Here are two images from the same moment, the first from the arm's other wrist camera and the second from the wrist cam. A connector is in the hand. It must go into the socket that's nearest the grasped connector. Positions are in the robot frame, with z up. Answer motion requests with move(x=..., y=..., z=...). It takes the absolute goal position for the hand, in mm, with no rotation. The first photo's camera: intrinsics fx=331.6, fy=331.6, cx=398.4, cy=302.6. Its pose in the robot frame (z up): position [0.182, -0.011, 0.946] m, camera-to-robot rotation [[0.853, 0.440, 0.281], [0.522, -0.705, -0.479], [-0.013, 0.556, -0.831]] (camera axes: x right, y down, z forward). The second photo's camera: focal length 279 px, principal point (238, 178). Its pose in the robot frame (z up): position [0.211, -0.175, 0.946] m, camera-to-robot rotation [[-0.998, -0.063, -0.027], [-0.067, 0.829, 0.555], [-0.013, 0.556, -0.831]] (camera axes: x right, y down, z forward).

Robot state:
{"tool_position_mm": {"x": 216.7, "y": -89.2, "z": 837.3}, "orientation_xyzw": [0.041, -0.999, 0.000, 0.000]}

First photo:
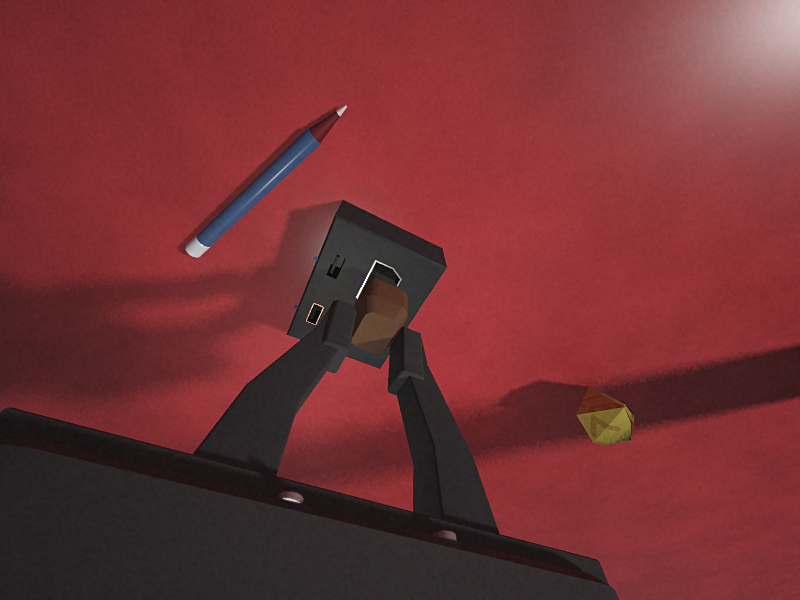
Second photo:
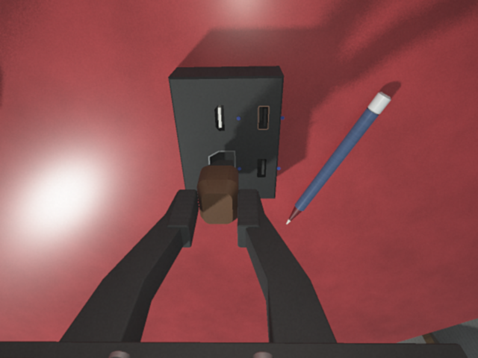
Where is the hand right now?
{"x": 216.7, "y": -89.2, "z": 837.3}
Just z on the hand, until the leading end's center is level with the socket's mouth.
move(x=216.7, y=-89.2, z=828.2)
